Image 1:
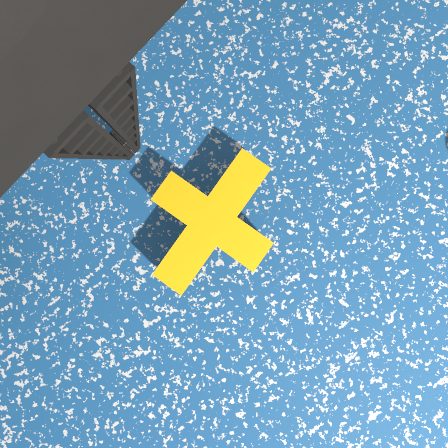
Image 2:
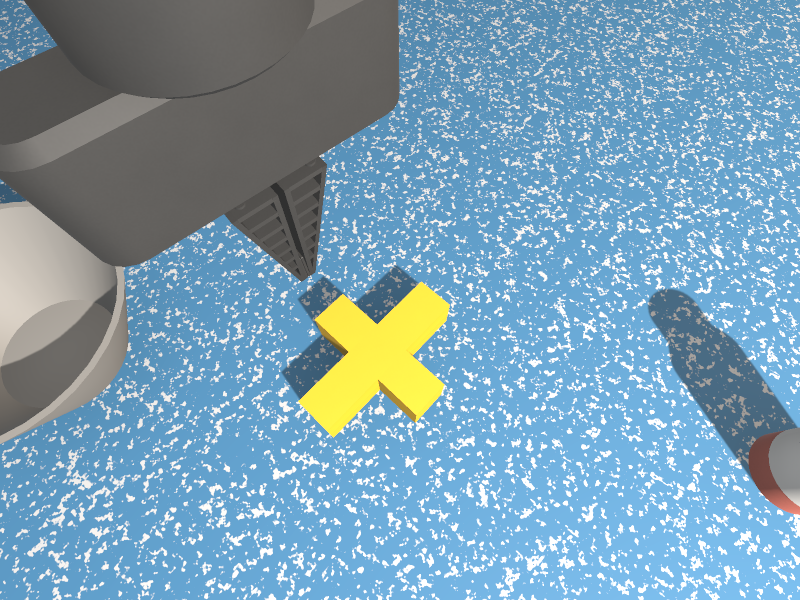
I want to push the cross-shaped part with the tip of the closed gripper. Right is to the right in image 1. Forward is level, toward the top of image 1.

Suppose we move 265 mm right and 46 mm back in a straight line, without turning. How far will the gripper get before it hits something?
About 60 mm
